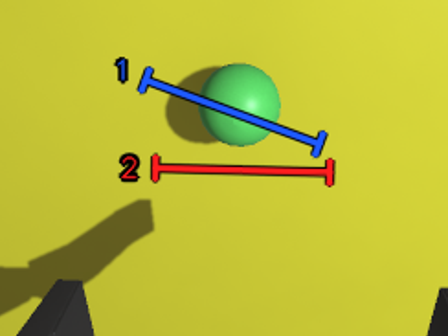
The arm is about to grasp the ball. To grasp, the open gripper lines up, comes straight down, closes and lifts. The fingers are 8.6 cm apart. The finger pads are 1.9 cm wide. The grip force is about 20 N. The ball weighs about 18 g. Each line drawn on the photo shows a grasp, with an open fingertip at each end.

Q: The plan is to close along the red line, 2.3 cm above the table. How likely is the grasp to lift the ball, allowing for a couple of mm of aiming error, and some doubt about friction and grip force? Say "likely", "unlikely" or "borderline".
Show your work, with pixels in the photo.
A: Open fingertips: [155, 168] and [329, 172]
Way in: clear.
Between the pads: nothing. They close 0.4 cm to the side of it.
Answer: unlikely
